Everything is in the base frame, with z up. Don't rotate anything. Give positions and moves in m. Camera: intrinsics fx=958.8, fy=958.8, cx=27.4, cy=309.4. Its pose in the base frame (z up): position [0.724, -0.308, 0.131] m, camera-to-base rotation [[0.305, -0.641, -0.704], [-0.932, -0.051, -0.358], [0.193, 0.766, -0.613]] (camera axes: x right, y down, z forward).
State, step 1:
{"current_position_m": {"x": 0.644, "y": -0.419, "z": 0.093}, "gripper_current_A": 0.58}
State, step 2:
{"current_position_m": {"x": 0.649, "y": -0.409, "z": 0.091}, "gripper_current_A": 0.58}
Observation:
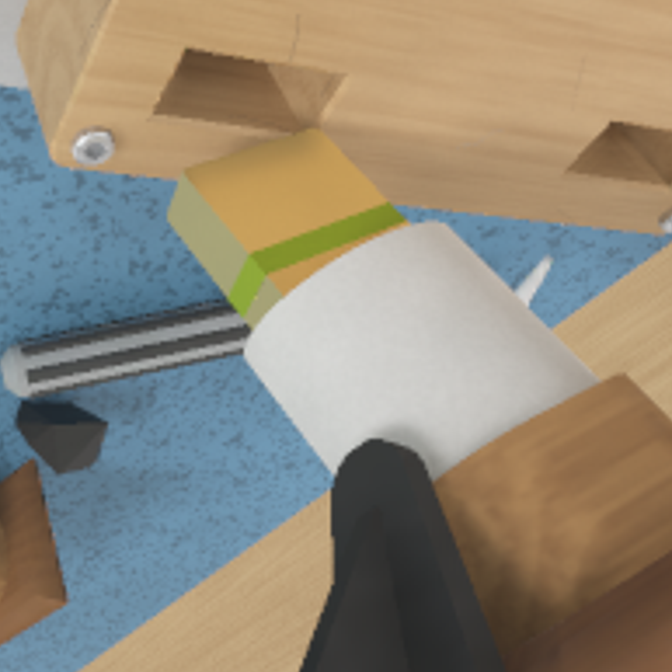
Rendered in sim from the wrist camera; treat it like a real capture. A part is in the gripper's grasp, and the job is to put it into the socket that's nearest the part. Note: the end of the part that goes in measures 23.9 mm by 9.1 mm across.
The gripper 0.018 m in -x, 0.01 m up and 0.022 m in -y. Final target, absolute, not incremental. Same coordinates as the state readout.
{"x": 0.631, "y": -0.431, "z": 0.101}
